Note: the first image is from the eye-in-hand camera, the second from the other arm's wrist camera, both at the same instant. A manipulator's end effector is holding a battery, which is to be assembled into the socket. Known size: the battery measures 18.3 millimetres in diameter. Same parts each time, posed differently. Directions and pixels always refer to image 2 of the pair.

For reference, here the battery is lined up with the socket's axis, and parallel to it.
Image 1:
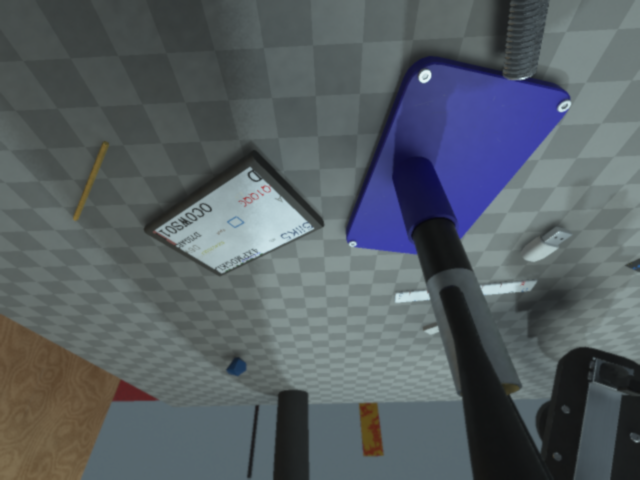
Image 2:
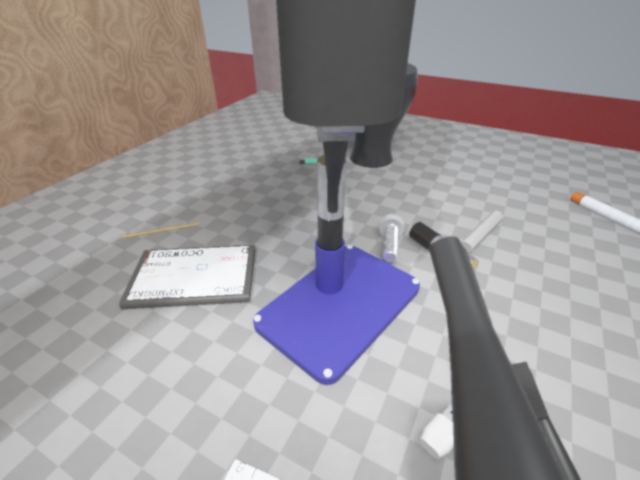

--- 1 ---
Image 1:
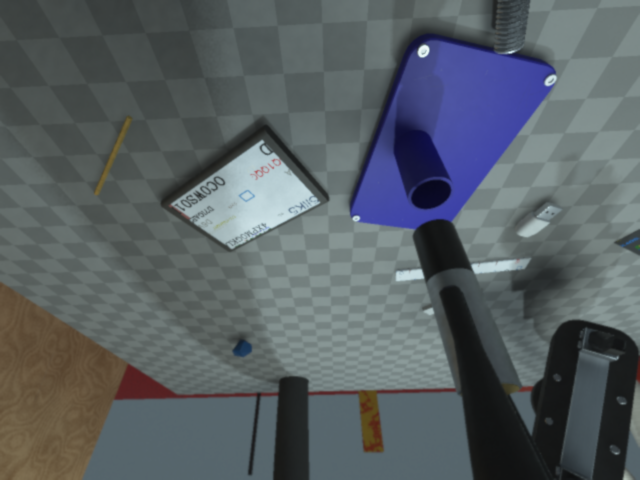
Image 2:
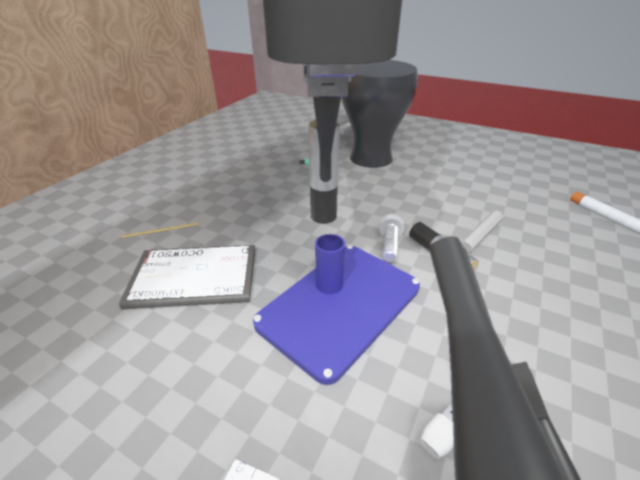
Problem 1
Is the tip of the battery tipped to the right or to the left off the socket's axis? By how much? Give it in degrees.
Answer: 0°
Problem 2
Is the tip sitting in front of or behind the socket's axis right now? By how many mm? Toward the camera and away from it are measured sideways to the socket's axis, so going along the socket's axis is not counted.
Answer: 0.0 mm
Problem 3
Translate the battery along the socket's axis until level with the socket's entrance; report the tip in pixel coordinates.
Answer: (323, 242)
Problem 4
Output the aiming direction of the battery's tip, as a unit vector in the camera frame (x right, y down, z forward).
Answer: [0.00, 0.79, 0.62]

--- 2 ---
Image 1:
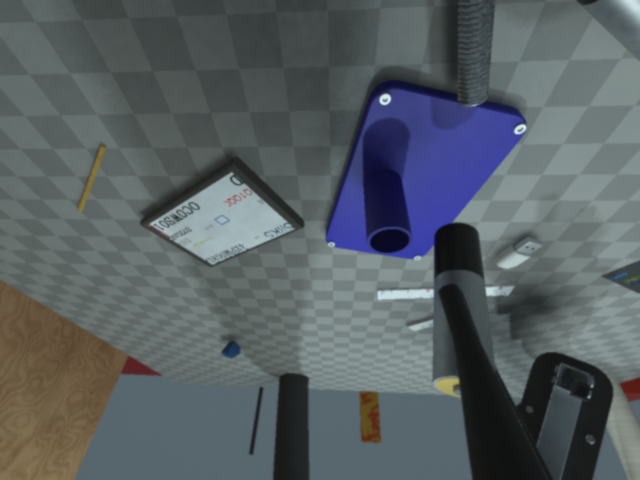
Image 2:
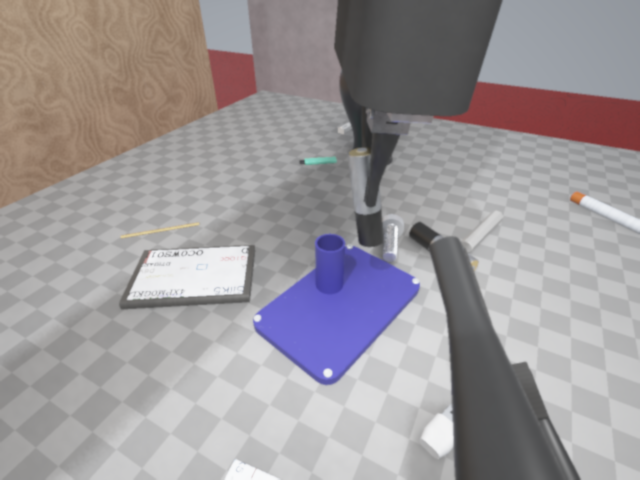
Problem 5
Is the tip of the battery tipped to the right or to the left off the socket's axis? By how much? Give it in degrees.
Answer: right, 10°
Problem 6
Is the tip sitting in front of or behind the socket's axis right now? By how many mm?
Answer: in front, 1.0 mm
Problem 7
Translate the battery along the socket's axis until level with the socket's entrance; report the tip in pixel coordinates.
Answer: (370, 246)
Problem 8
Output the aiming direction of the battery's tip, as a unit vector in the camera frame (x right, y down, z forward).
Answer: [0.16, 0.86, 0.49]

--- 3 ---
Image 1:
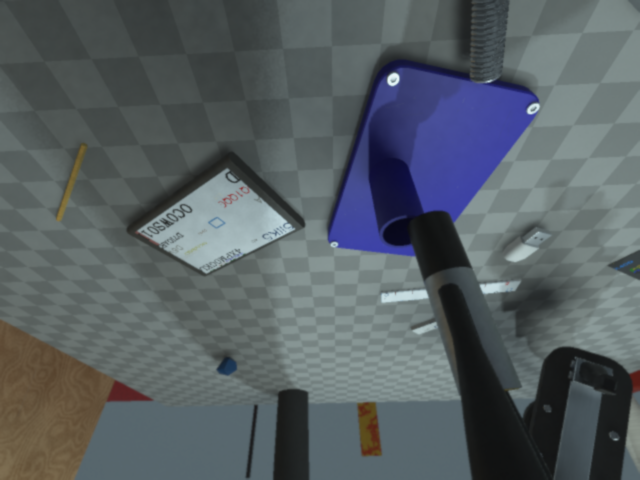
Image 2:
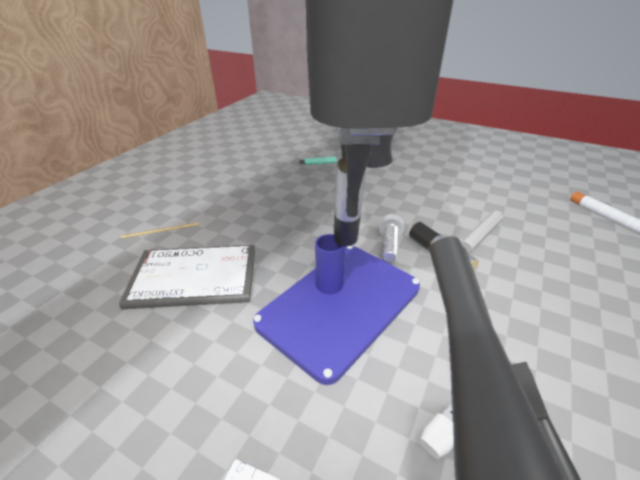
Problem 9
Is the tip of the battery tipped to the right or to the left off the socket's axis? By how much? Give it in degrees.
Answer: left, 1°
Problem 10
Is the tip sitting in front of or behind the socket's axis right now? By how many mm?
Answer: behind, 3.9 mm
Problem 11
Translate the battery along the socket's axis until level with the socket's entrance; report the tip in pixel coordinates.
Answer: (345, 240)
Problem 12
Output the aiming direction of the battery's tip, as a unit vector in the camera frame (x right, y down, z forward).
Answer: [0.00, 0.66, 0.75]

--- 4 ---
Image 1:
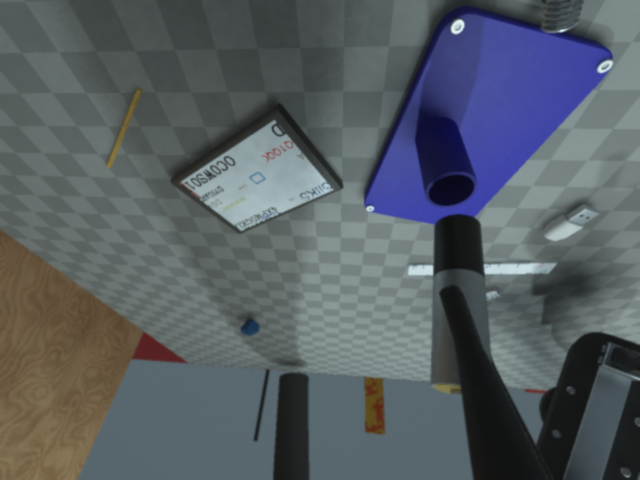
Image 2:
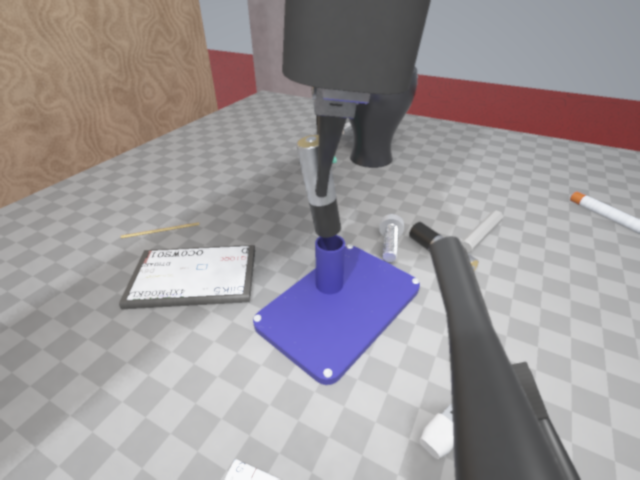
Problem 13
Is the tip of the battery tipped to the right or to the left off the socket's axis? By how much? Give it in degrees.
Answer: right, 9°
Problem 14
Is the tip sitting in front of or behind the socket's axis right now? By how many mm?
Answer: in front, 5.7 mm
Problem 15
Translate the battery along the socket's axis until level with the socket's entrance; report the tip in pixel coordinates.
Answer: (328, 247)
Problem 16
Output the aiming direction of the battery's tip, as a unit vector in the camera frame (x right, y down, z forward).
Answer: [0.17, 0.78, 0.61]

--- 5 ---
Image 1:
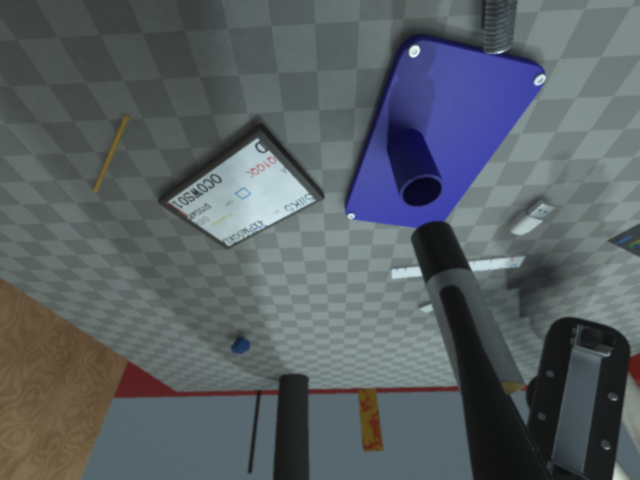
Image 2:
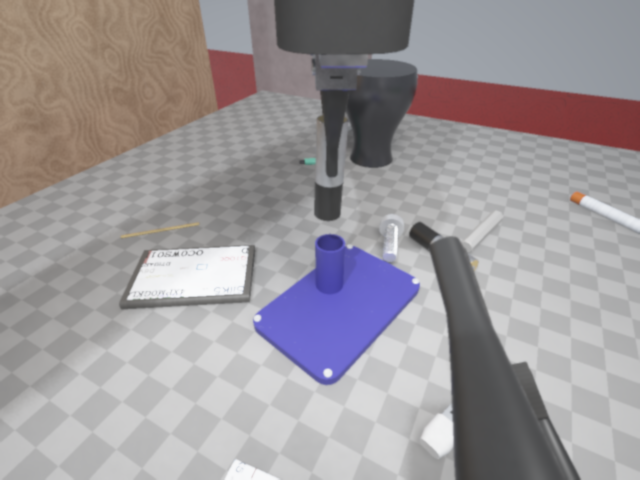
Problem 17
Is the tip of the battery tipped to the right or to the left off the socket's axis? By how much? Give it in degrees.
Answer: left, 2°
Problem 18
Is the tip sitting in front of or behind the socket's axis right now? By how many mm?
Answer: in front, 1.7 mm
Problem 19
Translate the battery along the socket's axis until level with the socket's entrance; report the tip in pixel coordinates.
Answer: (326, 244)
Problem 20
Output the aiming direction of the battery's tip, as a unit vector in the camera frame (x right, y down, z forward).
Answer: [-0.03, 0.80, 0.60]
